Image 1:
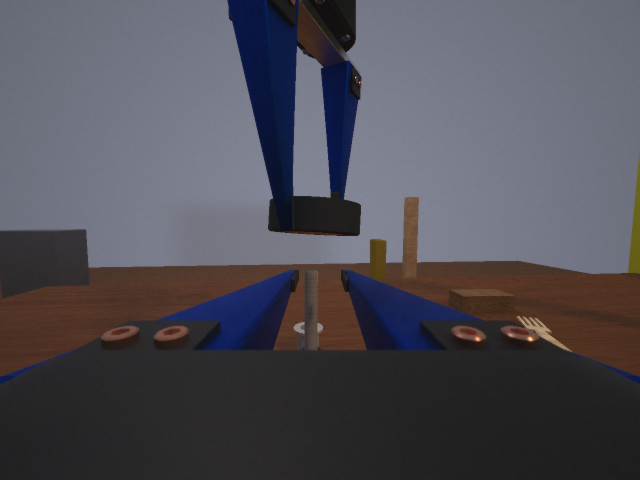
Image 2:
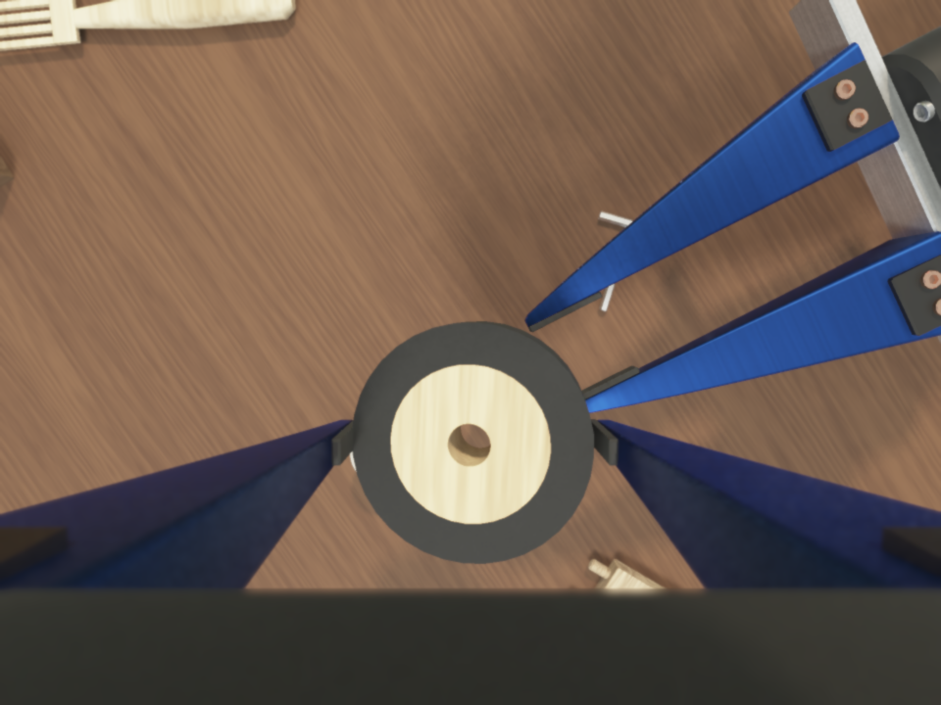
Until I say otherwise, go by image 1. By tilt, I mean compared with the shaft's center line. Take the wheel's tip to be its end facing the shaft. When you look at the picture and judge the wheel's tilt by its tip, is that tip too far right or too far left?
The tip is too far left.

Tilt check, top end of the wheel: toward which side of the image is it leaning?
Right

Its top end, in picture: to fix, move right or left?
left

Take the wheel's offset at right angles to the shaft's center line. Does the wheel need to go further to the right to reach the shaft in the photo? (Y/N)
N

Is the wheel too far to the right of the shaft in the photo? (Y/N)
Y

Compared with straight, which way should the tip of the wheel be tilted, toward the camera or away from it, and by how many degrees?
Away from the camera, 5°

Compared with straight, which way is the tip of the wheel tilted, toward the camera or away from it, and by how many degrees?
Toward the camera, 5°

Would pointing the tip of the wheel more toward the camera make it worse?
Yes

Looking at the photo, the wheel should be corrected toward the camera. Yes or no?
Yes

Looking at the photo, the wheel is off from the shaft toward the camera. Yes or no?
No

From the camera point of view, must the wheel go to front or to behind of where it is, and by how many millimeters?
To front, 4 mm
